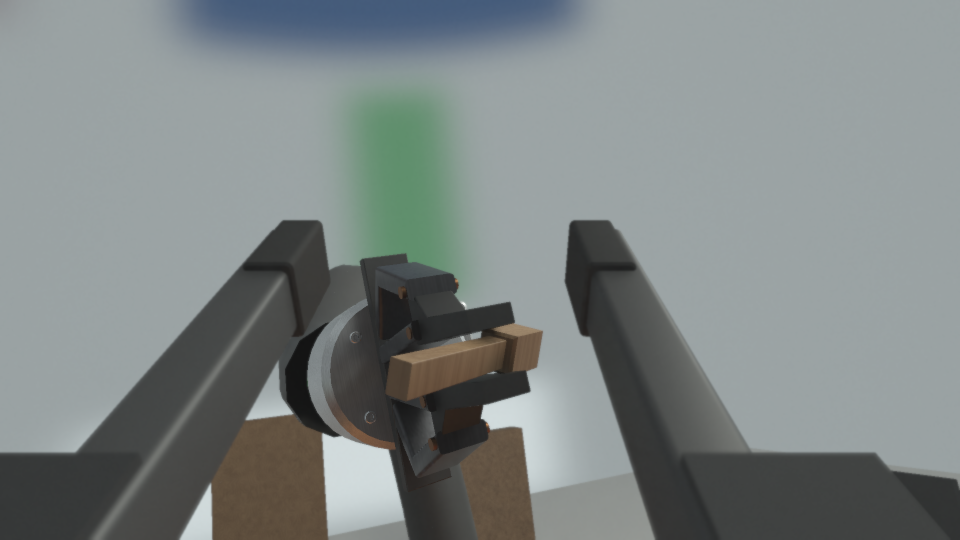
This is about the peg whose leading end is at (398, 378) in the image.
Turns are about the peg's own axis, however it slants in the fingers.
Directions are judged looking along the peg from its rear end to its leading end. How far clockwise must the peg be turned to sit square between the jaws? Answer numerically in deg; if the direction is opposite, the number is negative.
24

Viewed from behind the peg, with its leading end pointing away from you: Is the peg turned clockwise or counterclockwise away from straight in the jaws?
counterclockwise

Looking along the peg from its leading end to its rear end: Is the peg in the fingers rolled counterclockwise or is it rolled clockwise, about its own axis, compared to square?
clockwise
